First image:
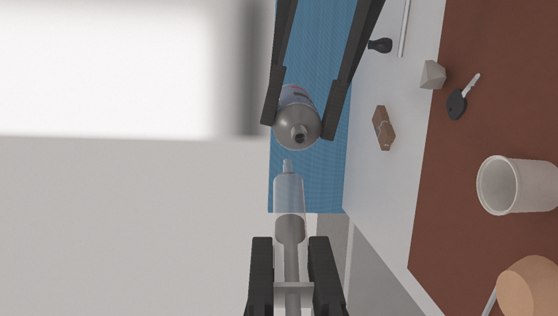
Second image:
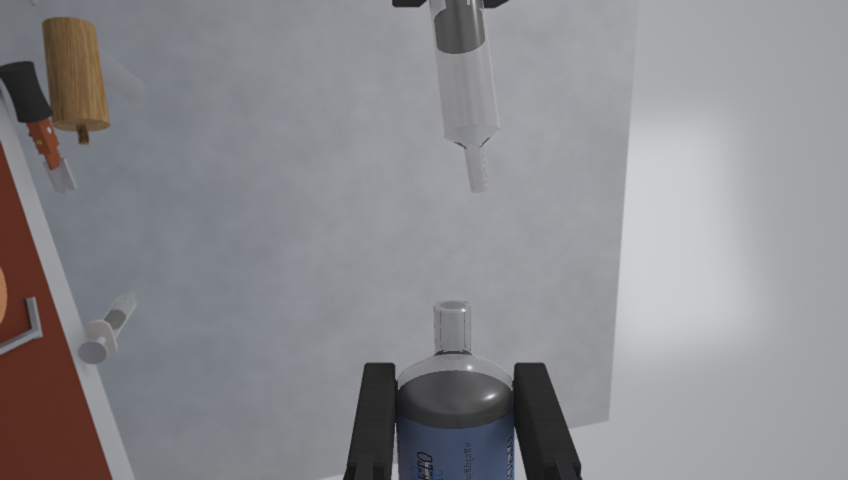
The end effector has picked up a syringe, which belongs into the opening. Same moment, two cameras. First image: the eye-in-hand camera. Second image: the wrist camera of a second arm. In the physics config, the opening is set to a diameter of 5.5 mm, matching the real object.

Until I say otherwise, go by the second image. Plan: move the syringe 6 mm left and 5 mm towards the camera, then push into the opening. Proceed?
Not yet. Swing the syringe's back end 5 degrees right and 20 degrees towards the camera, pivoting on its tip. Then make that move, and slide it straight in.

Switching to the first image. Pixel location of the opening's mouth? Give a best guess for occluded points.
[300, 138]

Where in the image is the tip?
[287, 161]

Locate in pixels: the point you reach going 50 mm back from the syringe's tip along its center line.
[291, 257]

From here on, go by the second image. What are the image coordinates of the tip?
[478, 191]

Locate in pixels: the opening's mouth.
[452, 305]

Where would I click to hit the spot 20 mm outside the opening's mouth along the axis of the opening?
[449, 216]

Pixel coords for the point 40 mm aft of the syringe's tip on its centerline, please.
[458, 22]

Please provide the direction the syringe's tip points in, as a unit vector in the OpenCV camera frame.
[0.10, 0.99, -0.14]

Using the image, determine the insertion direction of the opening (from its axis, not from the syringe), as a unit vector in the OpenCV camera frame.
[0.03, 0.98, 0.22]

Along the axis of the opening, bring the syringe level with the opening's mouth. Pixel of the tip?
[480, 297]

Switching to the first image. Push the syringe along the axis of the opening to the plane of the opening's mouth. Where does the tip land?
[285, 143]
